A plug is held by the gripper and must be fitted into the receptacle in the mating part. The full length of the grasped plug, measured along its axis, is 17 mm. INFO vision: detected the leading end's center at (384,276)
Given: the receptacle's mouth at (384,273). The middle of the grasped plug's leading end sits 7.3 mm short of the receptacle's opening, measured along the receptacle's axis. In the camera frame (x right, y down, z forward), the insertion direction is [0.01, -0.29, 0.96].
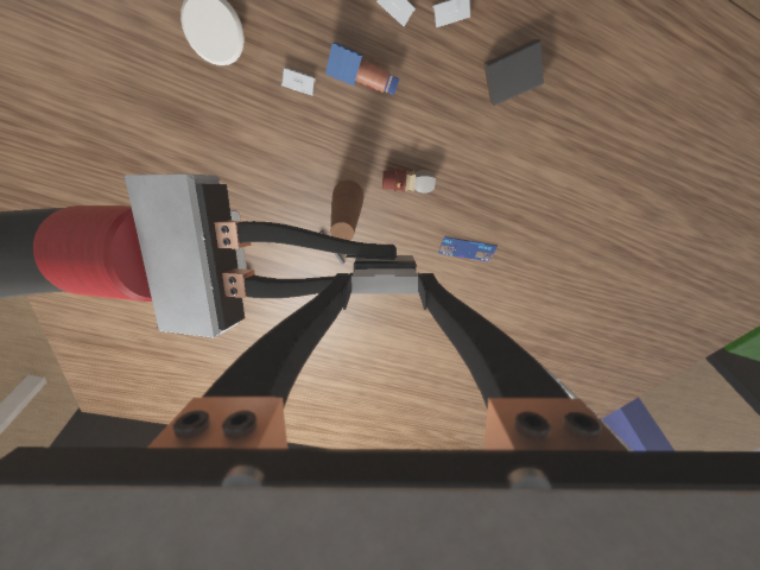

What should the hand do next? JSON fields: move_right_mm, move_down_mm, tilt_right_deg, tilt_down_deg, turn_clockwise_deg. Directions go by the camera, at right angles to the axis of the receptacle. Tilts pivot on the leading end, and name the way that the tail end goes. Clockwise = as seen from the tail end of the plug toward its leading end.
{"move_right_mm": 0.0, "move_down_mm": 0.0, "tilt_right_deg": 0, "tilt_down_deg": 0, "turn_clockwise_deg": 0}
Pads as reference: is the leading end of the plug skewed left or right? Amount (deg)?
0.0°
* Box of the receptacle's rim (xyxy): [355, 265, 414, 280]
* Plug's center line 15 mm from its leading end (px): (384,284)
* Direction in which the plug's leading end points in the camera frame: [0.01, -0.29, 0.96]
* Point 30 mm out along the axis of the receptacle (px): (384,288)
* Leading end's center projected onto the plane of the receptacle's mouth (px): (384,273)
